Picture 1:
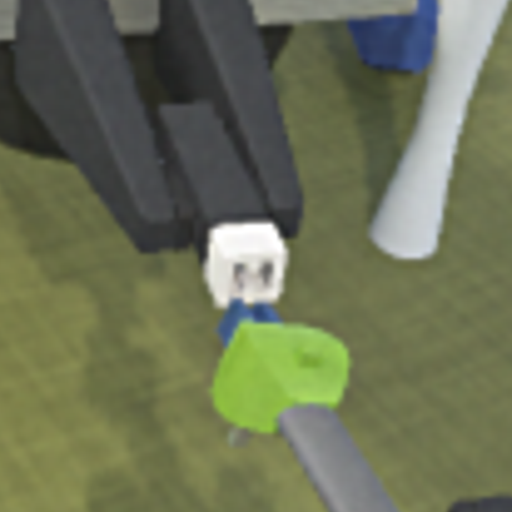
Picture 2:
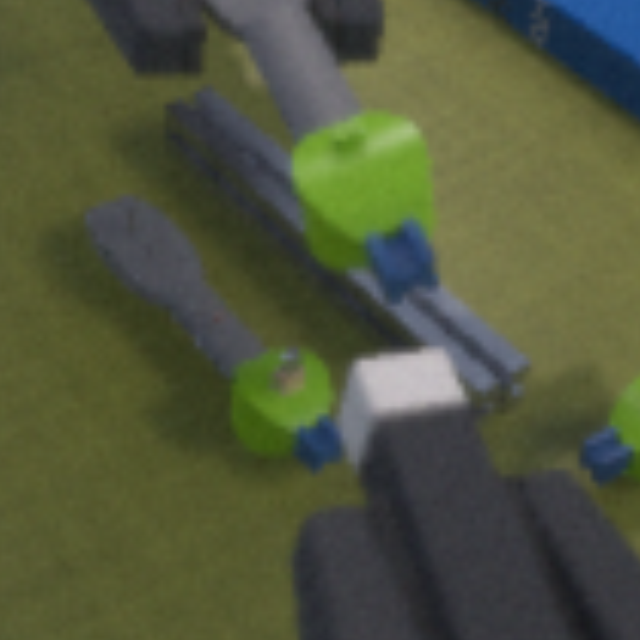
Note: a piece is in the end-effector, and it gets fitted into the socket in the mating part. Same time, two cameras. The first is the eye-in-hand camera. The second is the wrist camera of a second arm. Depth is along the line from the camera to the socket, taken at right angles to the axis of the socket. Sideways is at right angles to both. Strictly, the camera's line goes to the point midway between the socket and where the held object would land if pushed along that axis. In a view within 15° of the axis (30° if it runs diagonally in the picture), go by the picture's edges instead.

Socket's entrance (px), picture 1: (251, 278)
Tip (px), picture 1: (241, 314)
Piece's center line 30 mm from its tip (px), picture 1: (339, 472)
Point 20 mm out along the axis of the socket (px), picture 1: (297, 379)
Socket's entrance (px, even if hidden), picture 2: (390, 388)
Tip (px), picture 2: (412, 282)
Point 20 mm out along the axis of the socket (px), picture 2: (331, 243)
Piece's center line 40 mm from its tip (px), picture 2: (275, 26)
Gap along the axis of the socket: 10 mm
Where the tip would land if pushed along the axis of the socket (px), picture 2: (446, 358)
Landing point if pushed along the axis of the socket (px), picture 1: (220, 264)

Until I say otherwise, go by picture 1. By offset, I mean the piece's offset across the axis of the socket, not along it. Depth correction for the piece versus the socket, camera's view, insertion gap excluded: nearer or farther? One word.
farther

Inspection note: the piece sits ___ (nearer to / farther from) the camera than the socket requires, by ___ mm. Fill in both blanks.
Nearer to, 5 mm

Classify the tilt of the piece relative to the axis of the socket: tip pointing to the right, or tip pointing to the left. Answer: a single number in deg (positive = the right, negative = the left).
-6

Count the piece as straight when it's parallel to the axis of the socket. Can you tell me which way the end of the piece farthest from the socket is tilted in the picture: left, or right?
Right

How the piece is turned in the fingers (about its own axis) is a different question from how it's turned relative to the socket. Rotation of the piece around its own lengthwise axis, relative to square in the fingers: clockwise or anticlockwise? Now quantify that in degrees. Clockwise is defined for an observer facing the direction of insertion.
Can't tell exactly from this view: somewhere between 28 degrees clockwise and 2 degrees anticlockwise. A closer look or another angle would help.

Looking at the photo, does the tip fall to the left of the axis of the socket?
Yes

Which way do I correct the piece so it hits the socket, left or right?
right

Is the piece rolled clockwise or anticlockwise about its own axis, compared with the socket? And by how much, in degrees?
Can't tell exactly from this view: probably between 33 degrees clockwise and 3 degrees clockwise. I'd look again from closer, or from another side.

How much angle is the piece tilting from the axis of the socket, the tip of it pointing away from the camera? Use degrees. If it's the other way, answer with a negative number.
1
